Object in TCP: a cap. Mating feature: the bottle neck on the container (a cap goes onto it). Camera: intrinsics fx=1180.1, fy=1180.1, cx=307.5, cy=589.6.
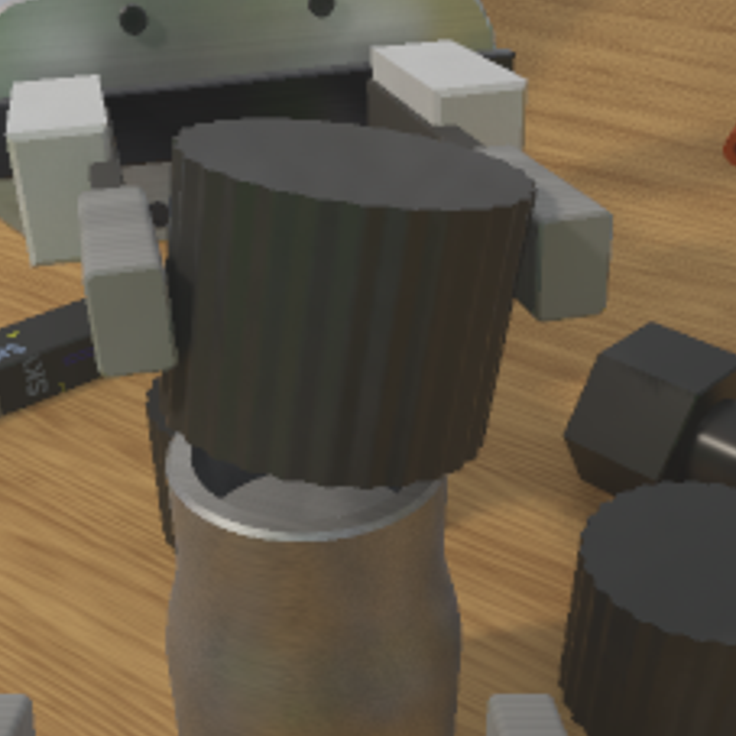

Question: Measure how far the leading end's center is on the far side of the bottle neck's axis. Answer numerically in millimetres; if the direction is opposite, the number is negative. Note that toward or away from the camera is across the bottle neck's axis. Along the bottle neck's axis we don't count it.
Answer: 1
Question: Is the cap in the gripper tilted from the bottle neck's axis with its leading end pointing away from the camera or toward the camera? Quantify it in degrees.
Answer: 9.2° toward
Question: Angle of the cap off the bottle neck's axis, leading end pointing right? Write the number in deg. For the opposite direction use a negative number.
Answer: -8.3
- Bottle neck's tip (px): [306, 448]
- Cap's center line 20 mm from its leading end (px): [342, 258]
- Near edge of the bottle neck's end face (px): [308, 532]
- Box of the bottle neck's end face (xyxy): [171, 376, 443, 533]
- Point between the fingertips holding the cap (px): [358, 295]
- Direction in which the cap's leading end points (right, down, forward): [-0.12, 0.84, 0.53]
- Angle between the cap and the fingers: 90.4°
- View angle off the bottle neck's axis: 55.6°
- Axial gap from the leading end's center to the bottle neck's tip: 5 mm
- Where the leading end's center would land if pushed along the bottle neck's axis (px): [323, 445]
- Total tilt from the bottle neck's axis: 12.4°
